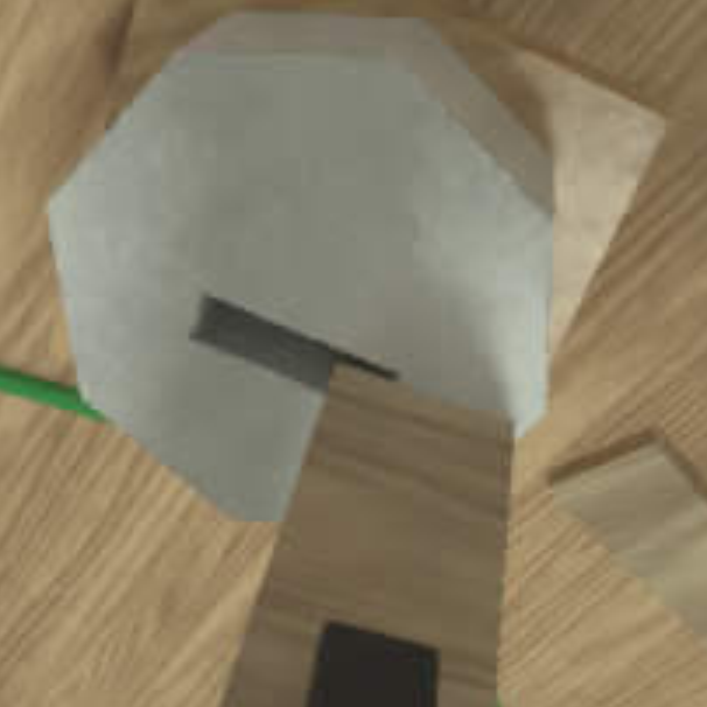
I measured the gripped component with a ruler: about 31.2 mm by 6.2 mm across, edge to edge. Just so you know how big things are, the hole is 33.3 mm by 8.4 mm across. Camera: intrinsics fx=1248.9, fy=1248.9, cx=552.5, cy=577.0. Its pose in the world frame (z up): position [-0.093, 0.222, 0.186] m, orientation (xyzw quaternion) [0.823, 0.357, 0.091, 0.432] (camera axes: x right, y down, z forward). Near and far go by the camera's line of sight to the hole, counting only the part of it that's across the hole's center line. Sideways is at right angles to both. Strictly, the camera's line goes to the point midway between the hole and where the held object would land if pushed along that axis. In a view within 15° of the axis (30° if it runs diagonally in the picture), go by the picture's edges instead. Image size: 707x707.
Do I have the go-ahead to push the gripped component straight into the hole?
No. Swing the gripped component's back end 2° closer to the camera, pivoting on its tip. Turn it 4° clockwise, as seen from its back end. Move the gripped component 22 mm left. Then guide it straight in.
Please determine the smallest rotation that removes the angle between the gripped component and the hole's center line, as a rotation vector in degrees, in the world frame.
[-2, -2, 0]
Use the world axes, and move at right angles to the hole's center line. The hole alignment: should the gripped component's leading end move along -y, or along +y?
-y
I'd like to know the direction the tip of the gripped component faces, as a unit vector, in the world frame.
[0.08, -0.30, -0.95]
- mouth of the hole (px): [295, 358]
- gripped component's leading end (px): [421, 407]
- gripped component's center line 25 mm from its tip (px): [406, 485]
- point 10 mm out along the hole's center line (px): [283, 383]
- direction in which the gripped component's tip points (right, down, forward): [0.01, -0.58, 0.81]
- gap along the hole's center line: 1 mm
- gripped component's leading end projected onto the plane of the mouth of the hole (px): [422, 406]
